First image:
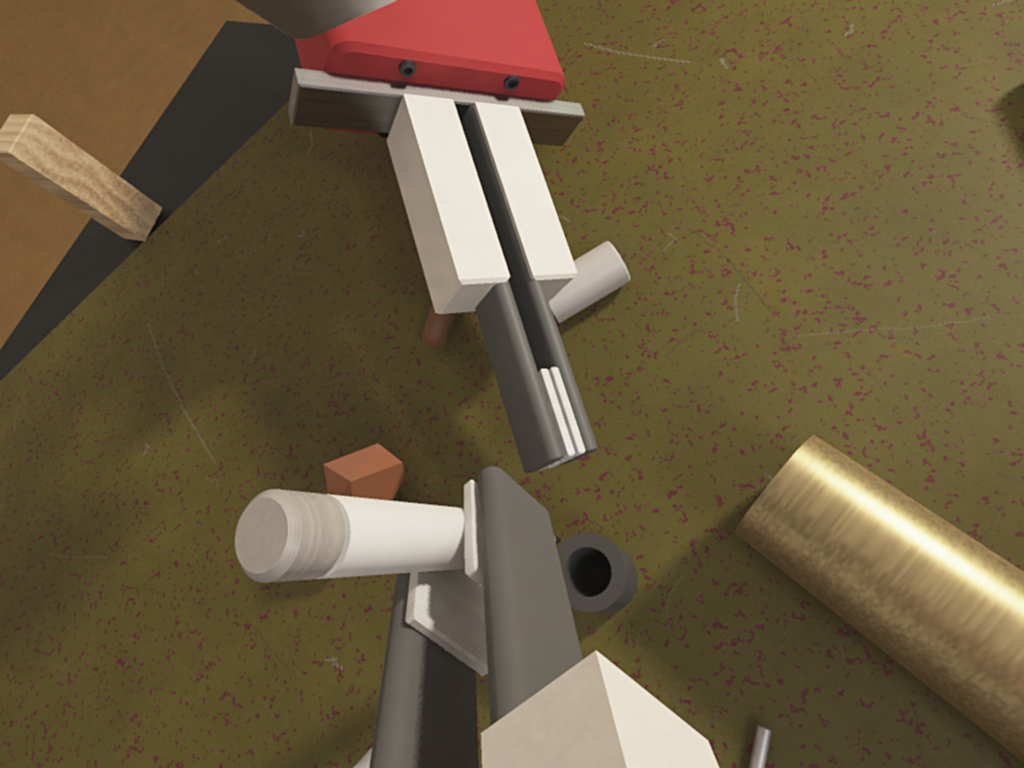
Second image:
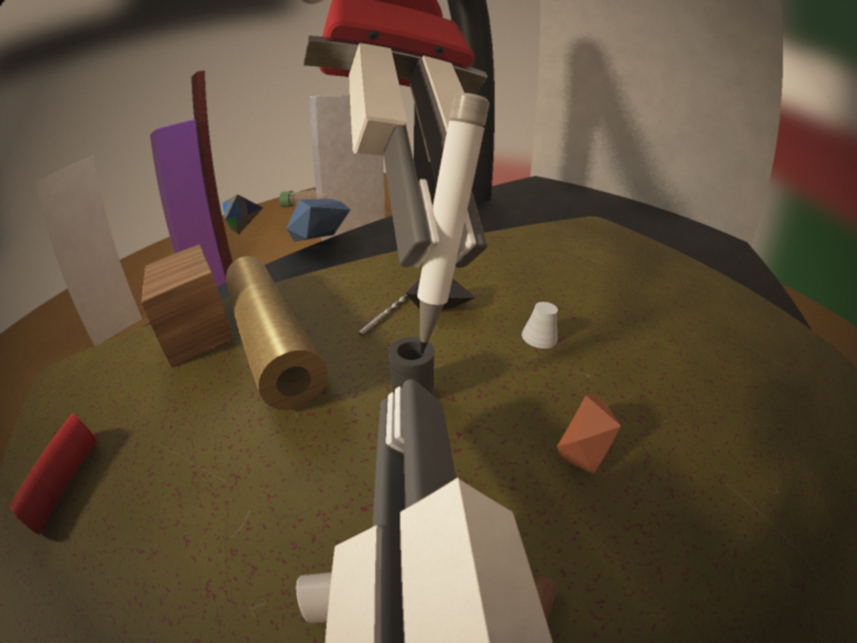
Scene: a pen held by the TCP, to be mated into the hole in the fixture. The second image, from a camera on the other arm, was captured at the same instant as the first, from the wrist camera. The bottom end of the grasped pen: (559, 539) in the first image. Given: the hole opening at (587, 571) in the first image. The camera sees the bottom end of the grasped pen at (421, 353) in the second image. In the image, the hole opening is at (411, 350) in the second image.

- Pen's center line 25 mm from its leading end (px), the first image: (513, 539)
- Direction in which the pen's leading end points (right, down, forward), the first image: [0.45, 0.24, 0.86]
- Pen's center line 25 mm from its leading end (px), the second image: (433, 293)
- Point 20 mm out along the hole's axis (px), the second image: (410, 308)
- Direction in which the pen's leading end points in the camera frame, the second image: [-0.17, 0.85, 0.50]
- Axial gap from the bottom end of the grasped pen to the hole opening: 5.4 mm
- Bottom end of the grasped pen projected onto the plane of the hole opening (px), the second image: (421, 363)
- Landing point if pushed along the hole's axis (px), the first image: (564, 542)
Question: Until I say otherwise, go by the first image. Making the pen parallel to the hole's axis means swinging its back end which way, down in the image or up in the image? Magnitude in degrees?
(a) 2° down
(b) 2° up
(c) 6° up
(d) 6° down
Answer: c
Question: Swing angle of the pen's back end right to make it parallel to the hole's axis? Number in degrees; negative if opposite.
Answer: 8
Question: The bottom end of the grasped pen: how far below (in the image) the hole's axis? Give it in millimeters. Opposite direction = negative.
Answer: -7.2
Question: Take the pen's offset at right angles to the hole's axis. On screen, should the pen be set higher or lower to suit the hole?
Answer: lower
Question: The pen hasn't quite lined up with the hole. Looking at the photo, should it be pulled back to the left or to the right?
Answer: It should be pulled back to the right.
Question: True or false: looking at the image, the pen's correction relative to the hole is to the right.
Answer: True
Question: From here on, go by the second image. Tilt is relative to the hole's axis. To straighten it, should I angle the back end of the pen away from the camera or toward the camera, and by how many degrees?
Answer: Toward the camera, 4 degrees
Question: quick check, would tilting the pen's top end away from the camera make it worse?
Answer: yes
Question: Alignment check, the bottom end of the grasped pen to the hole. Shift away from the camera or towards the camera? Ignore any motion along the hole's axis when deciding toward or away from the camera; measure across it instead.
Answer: Away
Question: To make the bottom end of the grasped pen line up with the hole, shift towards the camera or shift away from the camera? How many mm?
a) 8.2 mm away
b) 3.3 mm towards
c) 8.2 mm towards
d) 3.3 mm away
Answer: a
